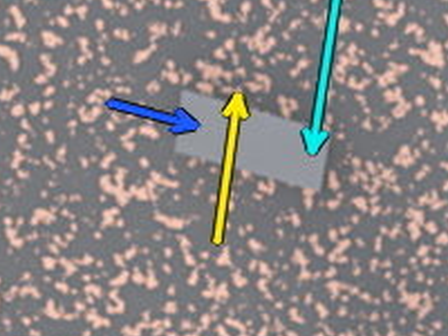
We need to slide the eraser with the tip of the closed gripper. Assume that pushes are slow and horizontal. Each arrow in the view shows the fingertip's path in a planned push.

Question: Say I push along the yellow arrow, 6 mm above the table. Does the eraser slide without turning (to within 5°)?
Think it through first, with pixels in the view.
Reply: The push goes from [217, 241] to [237, 96].
In the view, it goes mostly up.
The center of mass is at [257, 142].
The push's line passes left of the center of mass.
Pushing up, left of the center of mass, turns it clockwise.
Answer: No.
